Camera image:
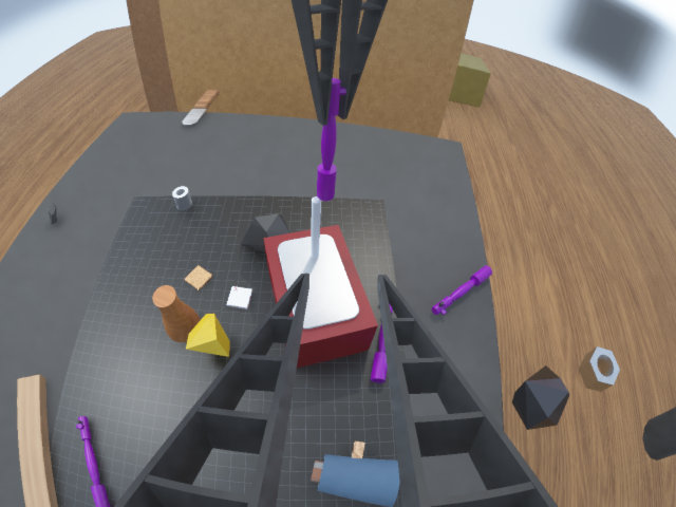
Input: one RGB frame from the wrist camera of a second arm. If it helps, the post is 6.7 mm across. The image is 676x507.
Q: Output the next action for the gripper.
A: Shift the grasped part 6.0 mm left and 3.5 mm closer to the camera. Then push it straight on.
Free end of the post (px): (316, 198)
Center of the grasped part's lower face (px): (325, 195)
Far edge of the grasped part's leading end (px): (325, 189)
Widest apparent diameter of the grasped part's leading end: 18 px
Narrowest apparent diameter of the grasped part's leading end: 12 px
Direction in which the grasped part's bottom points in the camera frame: [-0.07, 0.62, 0.78]
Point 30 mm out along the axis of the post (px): (317, 163)
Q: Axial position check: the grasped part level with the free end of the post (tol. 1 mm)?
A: Yes
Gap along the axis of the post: 0.1 mm
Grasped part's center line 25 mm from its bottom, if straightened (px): (327, 166)
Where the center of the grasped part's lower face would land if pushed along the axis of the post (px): (325, 195)
